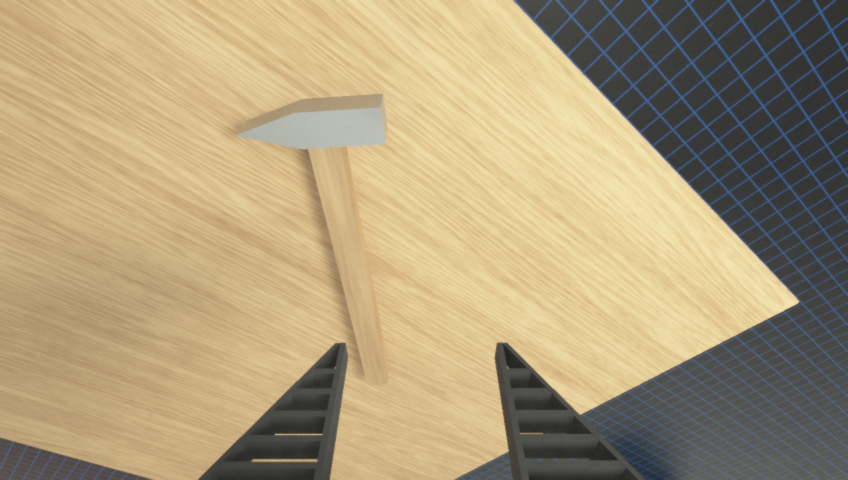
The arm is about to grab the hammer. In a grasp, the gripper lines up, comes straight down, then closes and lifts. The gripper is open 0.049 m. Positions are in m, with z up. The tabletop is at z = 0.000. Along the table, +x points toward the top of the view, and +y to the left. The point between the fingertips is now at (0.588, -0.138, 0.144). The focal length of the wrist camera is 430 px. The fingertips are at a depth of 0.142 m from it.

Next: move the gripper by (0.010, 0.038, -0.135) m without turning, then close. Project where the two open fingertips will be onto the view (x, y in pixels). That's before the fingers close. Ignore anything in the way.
(309, 142) and (396, 143)

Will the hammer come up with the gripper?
No

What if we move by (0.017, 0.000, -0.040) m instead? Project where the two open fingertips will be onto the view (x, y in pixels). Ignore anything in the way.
(356, 234) and (486, 234)

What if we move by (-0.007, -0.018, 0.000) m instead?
(403, 363) and (547, 363)

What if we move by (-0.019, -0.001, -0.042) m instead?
(367, 298) and (480, 298)
